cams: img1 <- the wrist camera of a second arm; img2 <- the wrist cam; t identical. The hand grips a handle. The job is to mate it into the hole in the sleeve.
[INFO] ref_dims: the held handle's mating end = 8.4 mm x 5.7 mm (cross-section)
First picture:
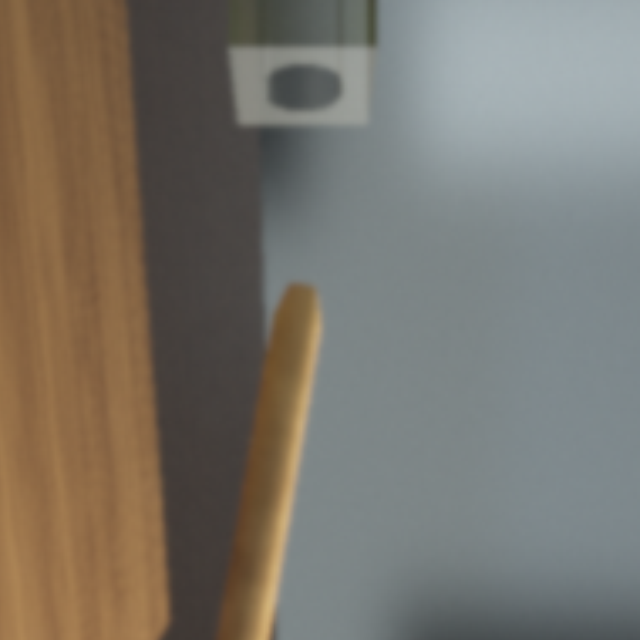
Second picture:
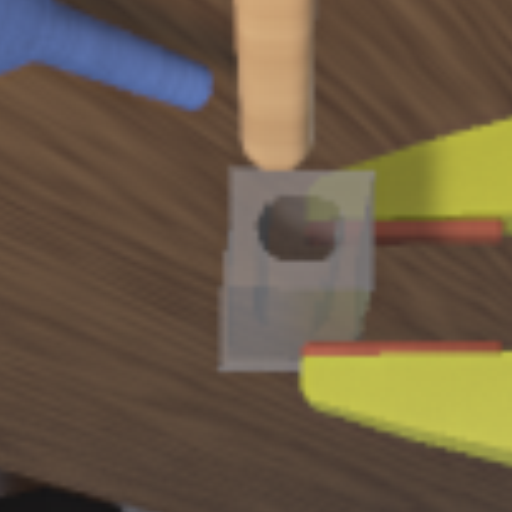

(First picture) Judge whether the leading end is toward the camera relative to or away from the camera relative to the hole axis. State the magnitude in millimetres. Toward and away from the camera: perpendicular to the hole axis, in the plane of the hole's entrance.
Away, 3.7 mm
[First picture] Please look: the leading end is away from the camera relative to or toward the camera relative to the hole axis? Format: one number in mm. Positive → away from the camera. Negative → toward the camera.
3.7
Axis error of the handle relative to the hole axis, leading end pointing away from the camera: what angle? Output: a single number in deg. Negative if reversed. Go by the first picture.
-2
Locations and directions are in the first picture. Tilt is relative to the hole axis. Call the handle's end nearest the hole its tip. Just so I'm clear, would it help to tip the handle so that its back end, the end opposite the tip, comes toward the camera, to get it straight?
Yes
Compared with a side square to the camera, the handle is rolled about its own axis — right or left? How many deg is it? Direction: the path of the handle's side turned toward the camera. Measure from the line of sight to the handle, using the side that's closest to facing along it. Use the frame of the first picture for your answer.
Left, 3 degrees
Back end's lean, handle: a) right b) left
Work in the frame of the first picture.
b
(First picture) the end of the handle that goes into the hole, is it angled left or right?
right
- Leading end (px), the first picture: (302, 289)
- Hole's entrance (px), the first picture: (303, 88)
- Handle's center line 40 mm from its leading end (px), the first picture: (246, 617)
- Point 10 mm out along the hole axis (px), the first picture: (303, 168)
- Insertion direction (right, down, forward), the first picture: [0.00, -0.99, 0.11]
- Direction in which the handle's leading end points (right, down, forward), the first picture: [0.17, -0.98, 0.07]
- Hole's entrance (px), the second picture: (301, 228)
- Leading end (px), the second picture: (277, 159)
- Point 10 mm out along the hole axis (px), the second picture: (304, 201)
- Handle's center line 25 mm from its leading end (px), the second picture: (275, 31)
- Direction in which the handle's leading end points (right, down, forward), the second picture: [0.04, 0.26, 0.96]
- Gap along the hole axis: 23.5 mm
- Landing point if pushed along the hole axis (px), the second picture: (273, 227)
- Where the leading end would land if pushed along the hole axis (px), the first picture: (302, 103)
